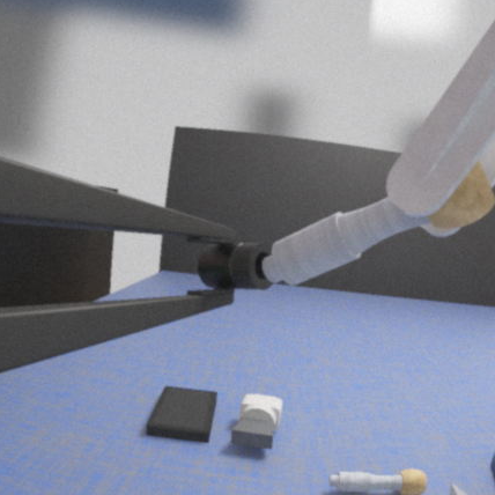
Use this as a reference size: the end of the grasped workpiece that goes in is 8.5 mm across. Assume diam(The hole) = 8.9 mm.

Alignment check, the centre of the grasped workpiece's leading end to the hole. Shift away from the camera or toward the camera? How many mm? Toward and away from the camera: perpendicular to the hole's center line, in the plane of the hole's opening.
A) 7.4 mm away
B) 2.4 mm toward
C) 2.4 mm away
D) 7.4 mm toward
C

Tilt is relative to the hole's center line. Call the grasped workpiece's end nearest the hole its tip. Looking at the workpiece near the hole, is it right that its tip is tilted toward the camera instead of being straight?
Yes

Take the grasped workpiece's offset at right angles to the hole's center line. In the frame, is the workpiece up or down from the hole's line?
It's down from the line in the frame.

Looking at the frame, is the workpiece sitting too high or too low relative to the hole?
Too low
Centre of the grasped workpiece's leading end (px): [270, 270]
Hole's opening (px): [263, 266]
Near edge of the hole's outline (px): [255, 266]
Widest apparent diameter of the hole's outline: 27 px
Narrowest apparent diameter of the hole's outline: 16 px
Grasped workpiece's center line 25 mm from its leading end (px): [337, 239]
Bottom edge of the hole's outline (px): [263, 279]
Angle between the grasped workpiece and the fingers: 30.8°
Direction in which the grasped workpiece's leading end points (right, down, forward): [-0.84, 0.36, 0.41]
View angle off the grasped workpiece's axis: 61.0°
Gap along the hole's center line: 4.2 mm
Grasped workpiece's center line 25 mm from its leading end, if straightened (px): [340, 270]
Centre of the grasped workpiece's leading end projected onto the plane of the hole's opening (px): [259, 270]
